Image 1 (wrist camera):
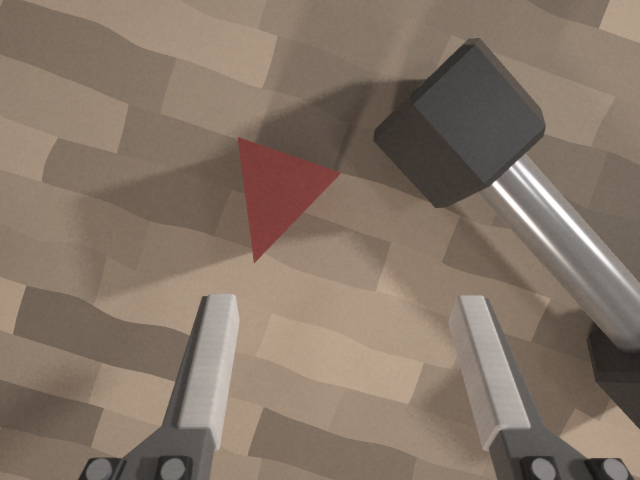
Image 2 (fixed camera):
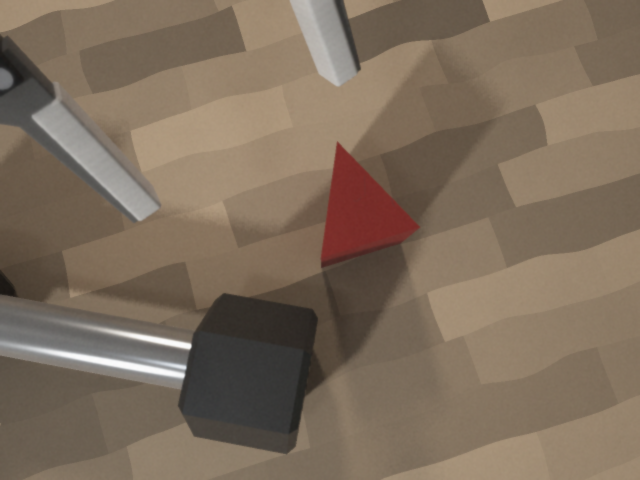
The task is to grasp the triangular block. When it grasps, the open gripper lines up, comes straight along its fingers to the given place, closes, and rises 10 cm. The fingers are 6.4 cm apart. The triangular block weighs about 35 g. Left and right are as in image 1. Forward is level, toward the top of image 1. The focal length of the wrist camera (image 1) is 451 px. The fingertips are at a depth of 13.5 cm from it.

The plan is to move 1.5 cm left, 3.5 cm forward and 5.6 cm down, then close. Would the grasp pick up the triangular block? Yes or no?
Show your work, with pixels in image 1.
Open fingertips: (222, 188) and (377, 189)
Their height above the table: 2.6 cm
Way in: clear.
The fingers overlap it by 2.6 cm from their tips.
Width at the pads: 3.4 cm
Once gripped, the pads press on it about 25° from head-on.
Weight: about 35 g
Center of mass: (281, 191)
The pads can hold that.
Answer: Yes
